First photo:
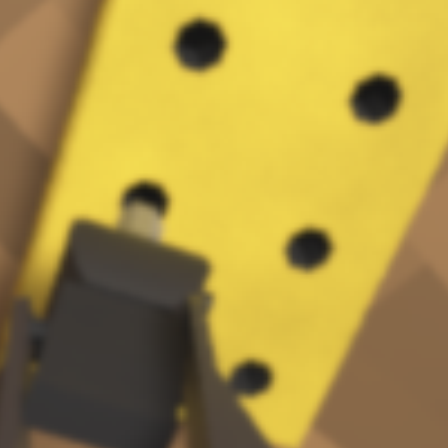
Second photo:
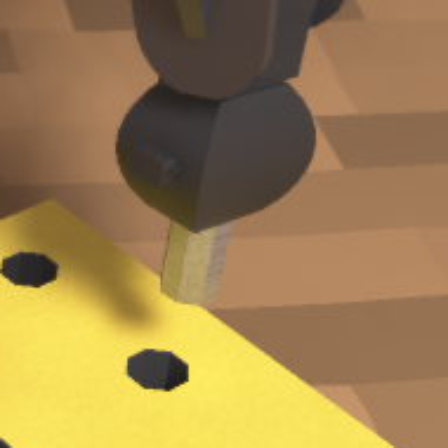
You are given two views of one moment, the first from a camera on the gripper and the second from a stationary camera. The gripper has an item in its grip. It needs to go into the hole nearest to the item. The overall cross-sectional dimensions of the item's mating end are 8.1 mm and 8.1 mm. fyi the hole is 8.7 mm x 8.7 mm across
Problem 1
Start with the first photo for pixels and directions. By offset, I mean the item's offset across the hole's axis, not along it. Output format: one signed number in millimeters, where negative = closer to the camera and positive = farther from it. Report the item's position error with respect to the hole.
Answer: -2.3
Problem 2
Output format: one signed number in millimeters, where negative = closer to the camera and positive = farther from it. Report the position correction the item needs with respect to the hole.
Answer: 2.3
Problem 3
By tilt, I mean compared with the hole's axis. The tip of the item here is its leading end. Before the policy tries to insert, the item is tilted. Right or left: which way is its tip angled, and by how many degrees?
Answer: Right, 7.1 degrees
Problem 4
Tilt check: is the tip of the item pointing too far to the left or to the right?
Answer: right
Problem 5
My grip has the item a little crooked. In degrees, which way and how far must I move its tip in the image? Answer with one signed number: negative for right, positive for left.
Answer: 7.1°
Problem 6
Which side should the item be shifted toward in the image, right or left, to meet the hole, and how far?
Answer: Right, 1.5 mm
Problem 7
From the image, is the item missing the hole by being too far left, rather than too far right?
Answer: Yes
